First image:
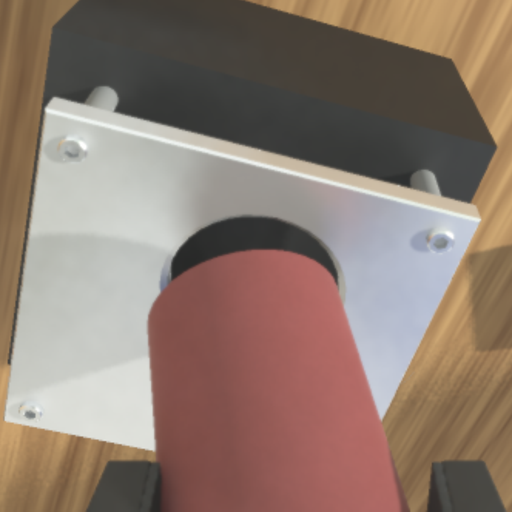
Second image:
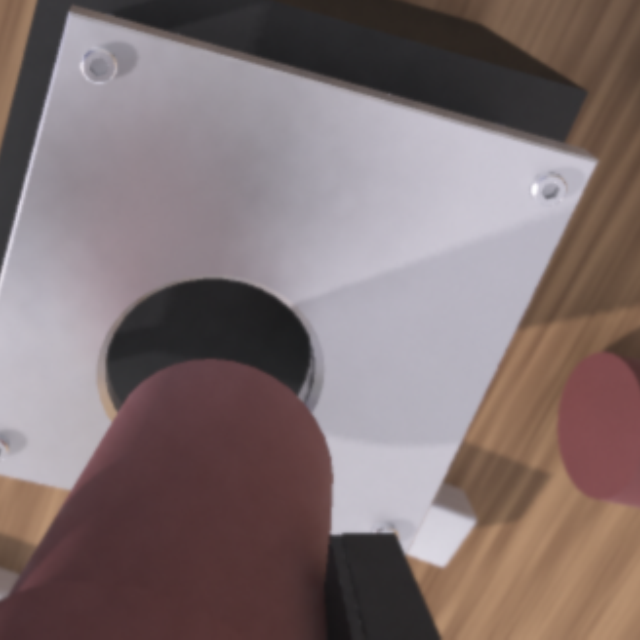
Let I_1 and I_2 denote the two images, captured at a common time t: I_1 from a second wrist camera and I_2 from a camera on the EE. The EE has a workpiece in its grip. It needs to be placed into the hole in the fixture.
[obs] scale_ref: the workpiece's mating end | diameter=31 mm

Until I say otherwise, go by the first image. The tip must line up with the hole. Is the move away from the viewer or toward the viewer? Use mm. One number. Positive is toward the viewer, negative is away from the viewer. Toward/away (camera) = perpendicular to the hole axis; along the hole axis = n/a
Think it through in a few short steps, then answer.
The first image: tip at [245, 315], hole at [252, 292]
The second image: tip at [217, 468], hole at [210, 376]
Let g be the gap along the axis, d the offset away from the first image's camera, and s the offset to the right in the first image
s ≈ -0.9 mm
In the first image it looks 3.7 mm out along the axis: 0.64 g + 0.77 d = 3.7
In the second image it looks 12.2 mm out along the axis: 0.58 g - 0.8 d - 0.18 s = 12.2
Solving: g = 12.8 mm, d = -5.8 mm
Final answer: -5.8

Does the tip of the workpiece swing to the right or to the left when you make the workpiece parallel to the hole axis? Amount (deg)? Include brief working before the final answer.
Tip at [245, 315]
30 mm back along its center line: [282, 504]
If it were straight, that would be at [227, 480]
The difference has a component of 57.7 px to the right
At about 7.9 px/mm, that's 57.7 / 7.9 = 7.3 mm
Its tail end leans asin(7.3 / 30) = 14° that way, so its tip points to the left
Final answer: Right, 14°

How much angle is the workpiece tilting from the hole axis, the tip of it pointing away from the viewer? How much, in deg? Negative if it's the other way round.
-11
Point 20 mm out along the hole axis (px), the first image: [244, 376]
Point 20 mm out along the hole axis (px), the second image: [220, 470]
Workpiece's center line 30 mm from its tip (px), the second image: [175, 609]
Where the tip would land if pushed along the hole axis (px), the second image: [211, 409]
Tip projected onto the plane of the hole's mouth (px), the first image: [250, 266]
